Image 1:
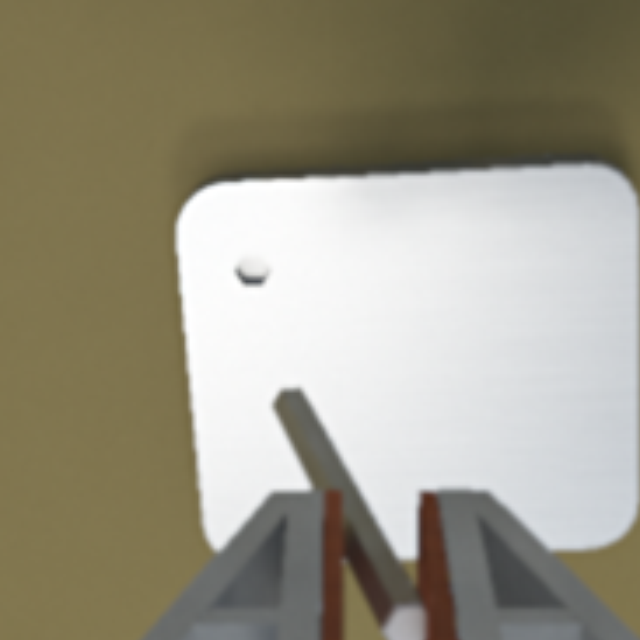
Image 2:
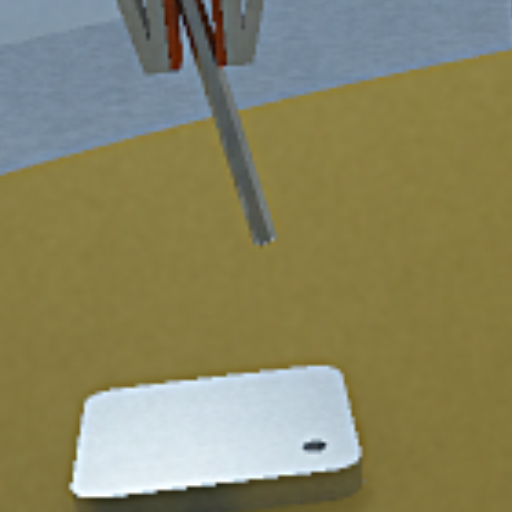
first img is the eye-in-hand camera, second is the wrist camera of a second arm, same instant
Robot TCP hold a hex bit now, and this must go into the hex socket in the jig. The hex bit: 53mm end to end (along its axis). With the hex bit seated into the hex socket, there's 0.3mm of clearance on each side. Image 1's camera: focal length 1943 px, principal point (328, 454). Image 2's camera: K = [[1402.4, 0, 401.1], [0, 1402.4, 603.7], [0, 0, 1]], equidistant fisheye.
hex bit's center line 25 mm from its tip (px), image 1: (338, 494)

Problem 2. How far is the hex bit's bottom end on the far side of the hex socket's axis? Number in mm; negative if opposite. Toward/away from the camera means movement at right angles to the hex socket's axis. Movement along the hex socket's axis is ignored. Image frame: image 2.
1.9

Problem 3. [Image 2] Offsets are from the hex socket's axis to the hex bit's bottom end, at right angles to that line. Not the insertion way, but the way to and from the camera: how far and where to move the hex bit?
1.9 mm closer to the camera
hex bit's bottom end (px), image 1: (290, 403)

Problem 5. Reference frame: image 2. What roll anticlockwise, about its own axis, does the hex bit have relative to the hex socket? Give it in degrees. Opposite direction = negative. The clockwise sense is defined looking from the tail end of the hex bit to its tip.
-3.0

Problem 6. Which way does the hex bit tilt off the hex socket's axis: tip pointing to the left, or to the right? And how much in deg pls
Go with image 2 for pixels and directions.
right, 11.3 deg

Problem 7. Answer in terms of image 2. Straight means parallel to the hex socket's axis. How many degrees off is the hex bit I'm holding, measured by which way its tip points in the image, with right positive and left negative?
11.3°
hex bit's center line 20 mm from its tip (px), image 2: (234, 142)
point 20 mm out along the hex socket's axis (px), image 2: (305, 352)
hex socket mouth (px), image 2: (314, 446)
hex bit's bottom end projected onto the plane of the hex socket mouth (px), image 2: (286, 444)
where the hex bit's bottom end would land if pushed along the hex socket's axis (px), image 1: (296, 284)
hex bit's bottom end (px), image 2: (265, 241)
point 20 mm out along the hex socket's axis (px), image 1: (246, 320)
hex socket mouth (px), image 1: (252, 271)
